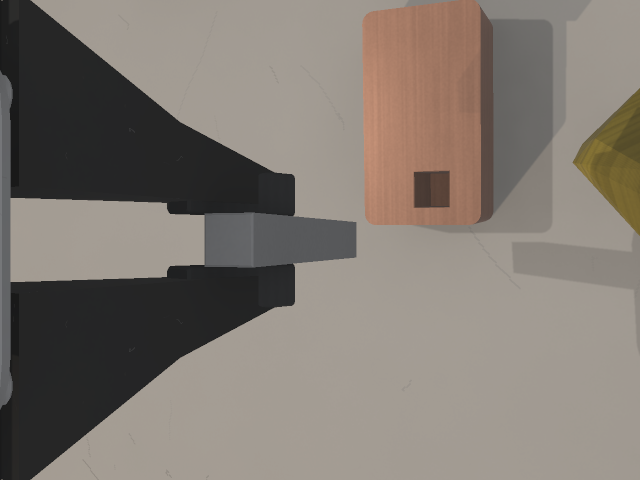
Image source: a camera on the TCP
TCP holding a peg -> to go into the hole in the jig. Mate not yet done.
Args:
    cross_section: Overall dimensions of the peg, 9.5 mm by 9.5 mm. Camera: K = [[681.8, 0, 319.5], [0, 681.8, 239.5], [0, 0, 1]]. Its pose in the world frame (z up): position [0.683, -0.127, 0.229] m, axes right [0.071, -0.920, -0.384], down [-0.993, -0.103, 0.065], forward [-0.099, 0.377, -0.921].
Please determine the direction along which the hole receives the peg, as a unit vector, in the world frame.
[0.00, 0.00, -1.00]
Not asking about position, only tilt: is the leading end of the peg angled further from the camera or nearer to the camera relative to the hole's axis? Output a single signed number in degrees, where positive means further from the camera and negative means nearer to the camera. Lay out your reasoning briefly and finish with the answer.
If it were straight, the peg would be seen about 21° from end-on
It's seen about 17° from end-on
Its back end leans 21 - 17 = 4° nearer to the camera, so its leading end points further from the camera
Final answer: 4
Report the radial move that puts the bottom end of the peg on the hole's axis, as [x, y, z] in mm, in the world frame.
[14.9, -16.1, 0.0]
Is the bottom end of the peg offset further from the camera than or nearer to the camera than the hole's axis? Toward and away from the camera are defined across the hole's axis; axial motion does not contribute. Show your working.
Leading end at (339, 239), hole at (431, 189)
Gap along the axis ≈ 32.9 mm
Pushed straight in, it lands at (377, 233)
Its miss has a component of 58.2 px further from the camera
Scale that way ≈ 3.15 px/mm
Offset = 58.2 / 3.15 = 18.5 mm
Final answer: Further
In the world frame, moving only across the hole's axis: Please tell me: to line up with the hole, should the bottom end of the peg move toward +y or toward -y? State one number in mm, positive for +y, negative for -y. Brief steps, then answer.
Move toward the bottom of the picture ≈ -11.8 mm, along [-0.98, -0.18, 0.00]
Move further from the camera ≈ -18.5 mm, along [-0.18, 0.98, 0.00]
y: -11.8 × -0.18 + -18.5 × 0.98 = -16.0 mm
Final answer: -16.0
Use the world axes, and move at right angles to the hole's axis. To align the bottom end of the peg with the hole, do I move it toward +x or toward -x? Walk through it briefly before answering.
Move toward the bottom of the picture ≈ -11.8 mm, along [-0.98, -0.18, 0.00]
Move further from the camera ≈ -18.5 mm, along [-0.18, 0.98, 0.00]
x: -11.8 × -0.98 + -18.5 × -0.18 = 14.9 mm
Final answer: +x
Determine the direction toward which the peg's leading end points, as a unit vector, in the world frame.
[-0.07, 0.07, -1.00]
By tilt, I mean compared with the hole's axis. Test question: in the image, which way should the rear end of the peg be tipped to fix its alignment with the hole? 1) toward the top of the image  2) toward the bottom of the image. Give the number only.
2
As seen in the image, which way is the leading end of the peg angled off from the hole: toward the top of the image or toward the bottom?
bottom
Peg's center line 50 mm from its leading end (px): (268, 239)
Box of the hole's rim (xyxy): [414, 170, 449, 207]
